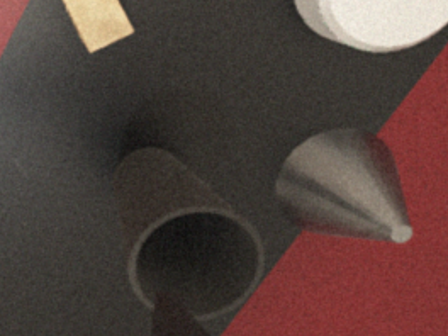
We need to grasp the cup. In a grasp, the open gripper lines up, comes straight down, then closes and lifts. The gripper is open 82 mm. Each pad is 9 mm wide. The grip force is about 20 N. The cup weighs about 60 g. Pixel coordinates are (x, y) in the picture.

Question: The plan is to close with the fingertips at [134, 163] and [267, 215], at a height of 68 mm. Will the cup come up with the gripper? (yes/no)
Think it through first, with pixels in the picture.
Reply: Way in: clear.
The fingers overlap it by 29 mm from their tips.
They meet a corner or a slope.
That's too steep for friction to hold.
Answer: no
